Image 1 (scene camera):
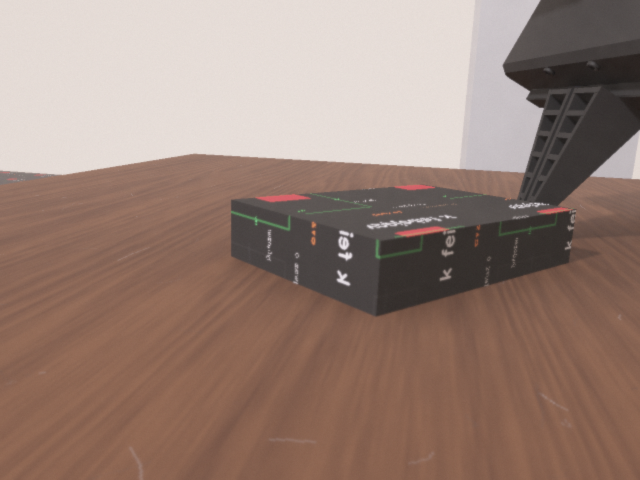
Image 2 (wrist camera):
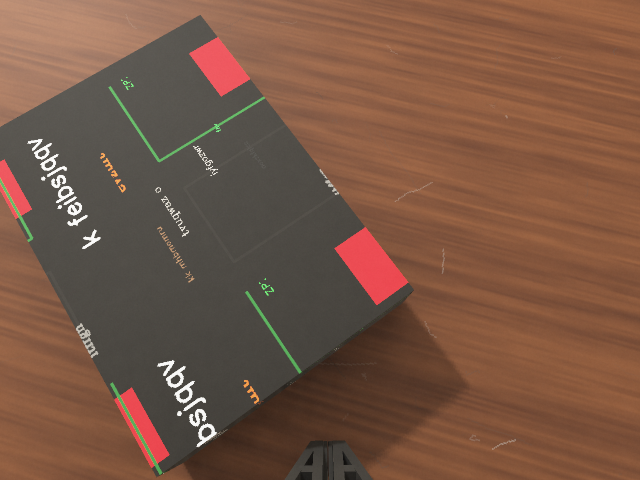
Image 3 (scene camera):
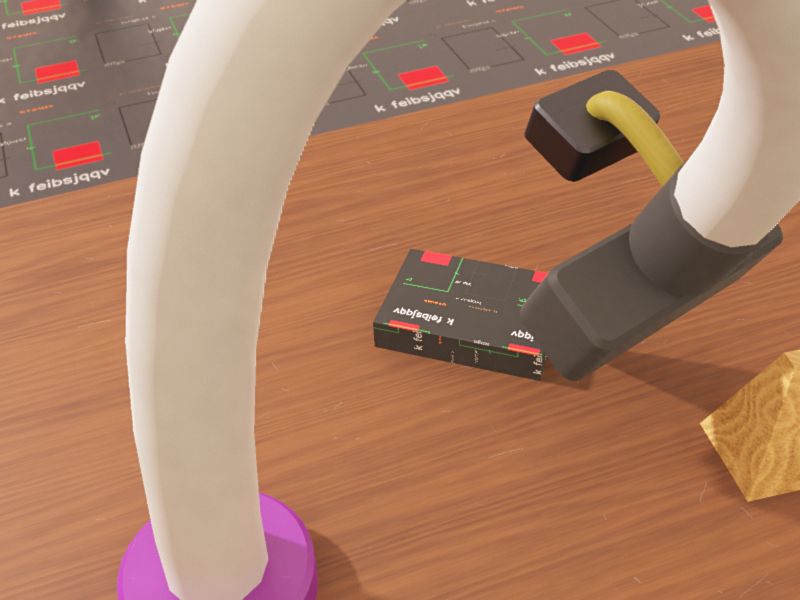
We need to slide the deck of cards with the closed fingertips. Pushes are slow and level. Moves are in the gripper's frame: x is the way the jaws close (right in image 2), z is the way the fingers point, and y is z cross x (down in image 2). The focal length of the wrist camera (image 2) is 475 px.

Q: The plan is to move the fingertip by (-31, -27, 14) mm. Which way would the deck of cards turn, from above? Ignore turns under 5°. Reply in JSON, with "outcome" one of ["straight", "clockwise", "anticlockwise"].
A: {"outcome": "clockwise"}

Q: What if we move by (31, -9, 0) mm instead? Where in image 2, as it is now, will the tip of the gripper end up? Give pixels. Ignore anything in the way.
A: (454, 412)

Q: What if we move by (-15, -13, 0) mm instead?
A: (266, 402)

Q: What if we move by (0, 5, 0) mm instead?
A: (328, 466)
